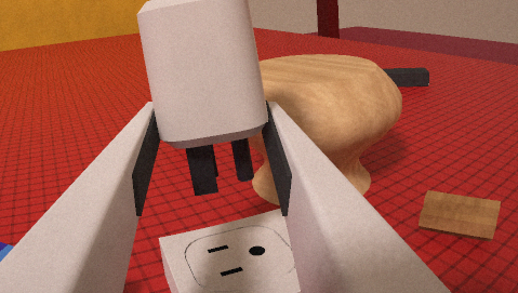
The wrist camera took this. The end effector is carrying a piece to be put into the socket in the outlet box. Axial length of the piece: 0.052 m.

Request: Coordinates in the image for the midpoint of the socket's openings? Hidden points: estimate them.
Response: (239, 255)
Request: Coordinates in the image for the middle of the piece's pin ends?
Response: (225, 182)
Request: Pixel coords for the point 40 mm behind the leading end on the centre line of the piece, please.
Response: (199, 42)
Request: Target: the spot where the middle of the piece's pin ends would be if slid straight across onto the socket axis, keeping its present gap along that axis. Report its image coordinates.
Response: (235, 179)
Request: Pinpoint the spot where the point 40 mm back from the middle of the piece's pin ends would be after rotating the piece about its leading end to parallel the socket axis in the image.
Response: (215, 41)
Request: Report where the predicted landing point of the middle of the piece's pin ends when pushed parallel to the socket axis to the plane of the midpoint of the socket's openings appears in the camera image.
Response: (231, 259)
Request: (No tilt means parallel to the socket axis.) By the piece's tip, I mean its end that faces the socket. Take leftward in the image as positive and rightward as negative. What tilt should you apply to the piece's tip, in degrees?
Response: 6.0°
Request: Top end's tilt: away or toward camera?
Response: away
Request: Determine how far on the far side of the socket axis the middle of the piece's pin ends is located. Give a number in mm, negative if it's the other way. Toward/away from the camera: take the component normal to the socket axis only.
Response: -1.7
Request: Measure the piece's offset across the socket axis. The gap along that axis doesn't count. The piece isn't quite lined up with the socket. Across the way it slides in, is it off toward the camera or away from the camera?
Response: toward
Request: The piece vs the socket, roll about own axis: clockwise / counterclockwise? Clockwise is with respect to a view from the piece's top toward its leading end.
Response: clockwise
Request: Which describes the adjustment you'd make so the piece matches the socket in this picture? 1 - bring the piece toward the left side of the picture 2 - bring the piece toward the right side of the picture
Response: 2
